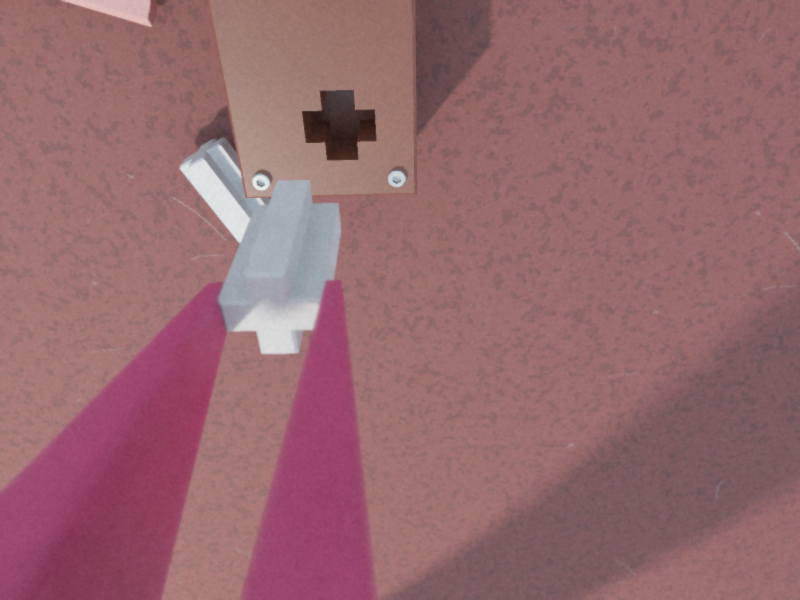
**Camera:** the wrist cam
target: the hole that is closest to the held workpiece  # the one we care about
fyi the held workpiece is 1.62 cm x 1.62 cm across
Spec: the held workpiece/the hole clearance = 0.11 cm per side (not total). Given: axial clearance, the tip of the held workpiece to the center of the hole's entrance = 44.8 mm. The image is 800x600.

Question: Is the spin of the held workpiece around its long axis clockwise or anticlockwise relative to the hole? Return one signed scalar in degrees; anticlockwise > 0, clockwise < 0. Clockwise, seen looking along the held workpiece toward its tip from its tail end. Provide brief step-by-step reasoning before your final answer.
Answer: Across its tip, its midline runs from [261, 217] to [337, 215]
Matched to the hole, that would run from [261, 217] to [337, 215]
So it's rolled about 0°
Answer: 0
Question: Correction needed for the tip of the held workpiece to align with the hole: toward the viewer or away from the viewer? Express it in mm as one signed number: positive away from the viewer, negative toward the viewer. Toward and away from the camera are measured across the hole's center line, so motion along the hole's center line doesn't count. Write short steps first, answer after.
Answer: Tip at [299, 216], hole at [339, 126]
Gap along the axis ≈ 44.8 mm
Pushed straight in, it lands at [321, 131]
Its miss has a component of 9.3 px away from the viewer
Scale that way ≈ 3.72 px/mm
Offset = 9.3 / 3.72 = 2.5 mm
Answer: -2.5
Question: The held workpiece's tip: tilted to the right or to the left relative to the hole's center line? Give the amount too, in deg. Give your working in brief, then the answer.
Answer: Tip at [299, 216]
30 mm back along its center line: [274, 309]
If it were straight, that would be at [275, 308]
The difference has a component of 0.8 px to the left
At about 6.41 px/mm, that's 0.8 / 6.41 = 0.1 mm
Its tail end leans asin(0.1 / 30) = 0° that way
Answer: 0 deg
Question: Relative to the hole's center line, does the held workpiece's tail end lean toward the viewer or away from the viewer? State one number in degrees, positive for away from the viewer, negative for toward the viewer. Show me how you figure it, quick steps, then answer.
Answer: If it were straight, the held workpiece would be seen about 30° from end-on
It's seen about 30° from end-on
Its tail end leans 30 - 30 = 0°
Answer: 0
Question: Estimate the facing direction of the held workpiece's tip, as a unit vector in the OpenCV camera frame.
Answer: [0.00, -0.60, 0.80]
